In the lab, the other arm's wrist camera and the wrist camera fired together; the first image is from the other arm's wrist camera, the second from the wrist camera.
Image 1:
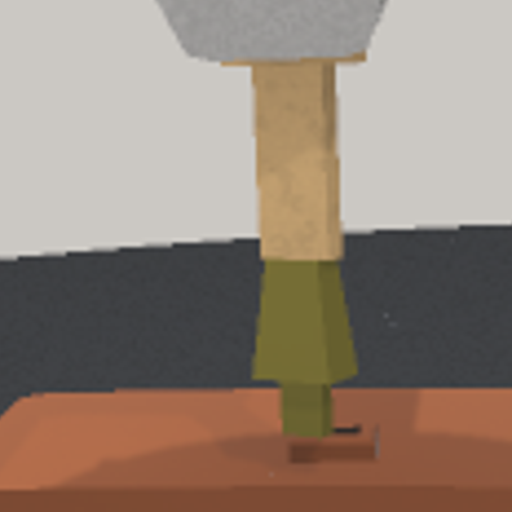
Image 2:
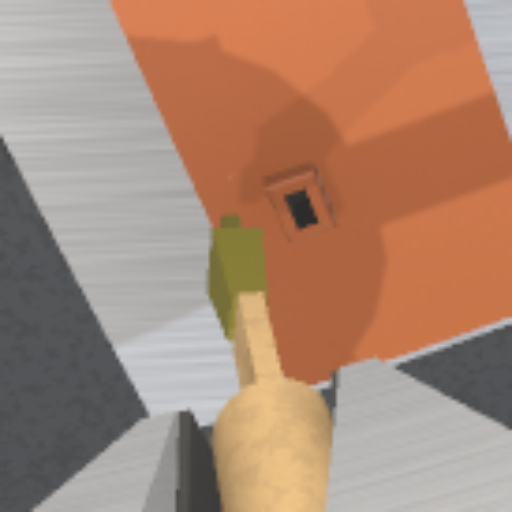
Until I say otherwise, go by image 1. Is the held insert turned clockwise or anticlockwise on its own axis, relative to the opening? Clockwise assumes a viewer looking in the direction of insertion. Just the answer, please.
Clockwise
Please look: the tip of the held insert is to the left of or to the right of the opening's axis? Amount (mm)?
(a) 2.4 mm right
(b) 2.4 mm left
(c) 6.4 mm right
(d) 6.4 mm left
b
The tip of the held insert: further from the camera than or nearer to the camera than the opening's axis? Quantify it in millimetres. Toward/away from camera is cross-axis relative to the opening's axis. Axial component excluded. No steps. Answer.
7.3 mm nearer
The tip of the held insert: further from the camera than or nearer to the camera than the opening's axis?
Nearer
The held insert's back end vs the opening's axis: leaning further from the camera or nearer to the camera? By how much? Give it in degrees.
3 degrees further
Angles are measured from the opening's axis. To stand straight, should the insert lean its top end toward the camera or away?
toward
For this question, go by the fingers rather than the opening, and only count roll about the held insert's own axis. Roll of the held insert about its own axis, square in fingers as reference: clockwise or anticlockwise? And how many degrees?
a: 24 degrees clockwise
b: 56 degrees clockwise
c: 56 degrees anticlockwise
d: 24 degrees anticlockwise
a
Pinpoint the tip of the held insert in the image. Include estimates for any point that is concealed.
[307, 434]
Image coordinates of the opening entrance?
[334, 430]
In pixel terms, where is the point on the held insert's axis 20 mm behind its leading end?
[298, 203]
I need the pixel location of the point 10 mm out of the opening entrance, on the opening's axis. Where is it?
[331, 323]
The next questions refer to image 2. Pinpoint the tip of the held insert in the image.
[228, 231]
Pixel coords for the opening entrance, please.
[301, 209]
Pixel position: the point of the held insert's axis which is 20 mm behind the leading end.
[253, 350]
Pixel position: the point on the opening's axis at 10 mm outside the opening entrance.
[313, 266]
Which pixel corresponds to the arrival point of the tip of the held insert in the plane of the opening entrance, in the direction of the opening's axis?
[227, 220]
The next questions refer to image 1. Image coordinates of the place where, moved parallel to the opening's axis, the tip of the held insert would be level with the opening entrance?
[308, 455]
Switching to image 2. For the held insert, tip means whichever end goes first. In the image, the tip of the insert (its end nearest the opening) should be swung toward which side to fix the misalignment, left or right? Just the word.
right
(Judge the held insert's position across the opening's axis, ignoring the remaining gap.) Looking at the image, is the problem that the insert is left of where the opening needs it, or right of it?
It's left of it.
